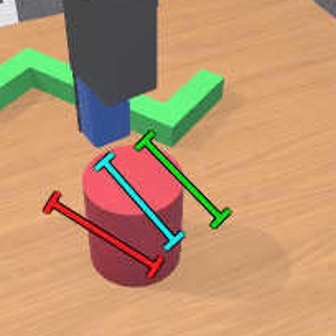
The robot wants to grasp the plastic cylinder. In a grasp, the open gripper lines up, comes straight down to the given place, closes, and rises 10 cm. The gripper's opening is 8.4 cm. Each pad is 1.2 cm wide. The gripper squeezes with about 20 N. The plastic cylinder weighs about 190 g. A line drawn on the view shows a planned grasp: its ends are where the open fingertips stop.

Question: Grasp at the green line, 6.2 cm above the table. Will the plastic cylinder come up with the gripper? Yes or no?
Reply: No
